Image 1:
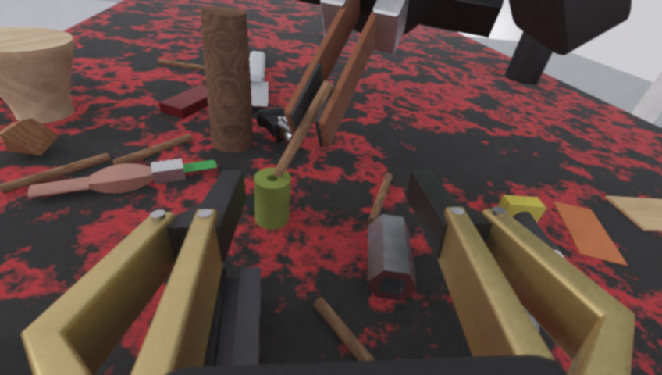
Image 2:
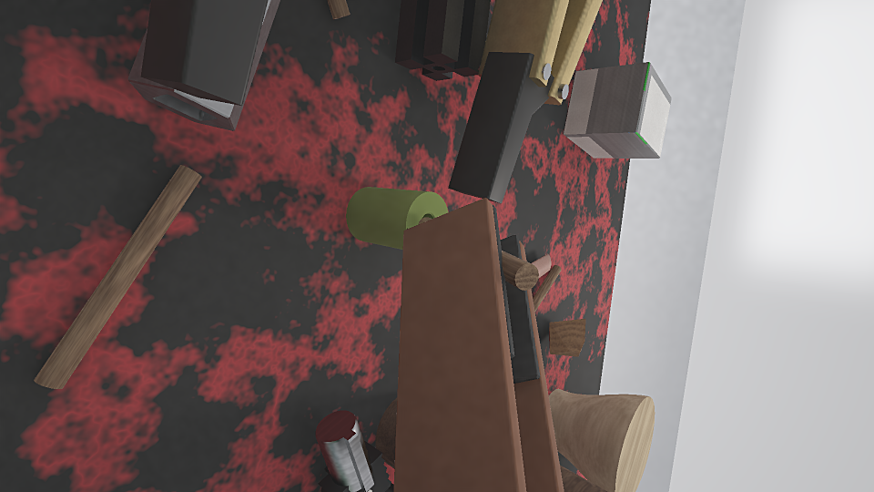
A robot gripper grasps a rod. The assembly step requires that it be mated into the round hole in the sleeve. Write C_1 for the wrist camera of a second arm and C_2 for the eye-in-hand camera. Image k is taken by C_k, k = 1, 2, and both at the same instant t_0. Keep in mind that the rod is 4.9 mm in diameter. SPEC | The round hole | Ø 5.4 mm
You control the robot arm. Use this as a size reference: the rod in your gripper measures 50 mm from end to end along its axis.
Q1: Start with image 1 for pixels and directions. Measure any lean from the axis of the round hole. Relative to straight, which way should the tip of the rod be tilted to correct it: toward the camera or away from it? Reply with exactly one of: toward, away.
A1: away

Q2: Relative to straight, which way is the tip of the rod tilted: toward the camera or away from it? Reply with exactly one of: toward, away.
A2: toward

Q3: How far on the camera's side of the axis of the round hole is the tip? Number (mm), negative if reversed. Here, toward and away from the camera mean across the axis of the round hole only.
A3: -0.8

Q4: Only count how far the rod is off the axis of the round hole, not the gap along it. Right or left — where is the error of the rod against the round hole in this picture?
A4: Right
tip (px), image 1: [277, 174]
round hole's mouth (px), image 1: [272, 177]
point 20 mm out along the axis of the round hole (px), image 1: [273, 141]
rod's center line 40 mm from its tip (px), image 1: [318, 103]
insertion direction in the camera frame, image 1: [-0.12, 0.80, 0.59]
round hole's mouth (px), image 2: [428, 223]
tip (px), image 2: [426, 225]
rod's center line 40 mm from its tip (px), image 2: [499, 262]
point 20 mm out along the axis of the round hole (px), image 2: [486, 231]
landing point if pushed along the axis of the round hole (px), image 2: [422, 225]
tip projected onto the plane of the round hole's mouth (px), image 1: [277, 176]
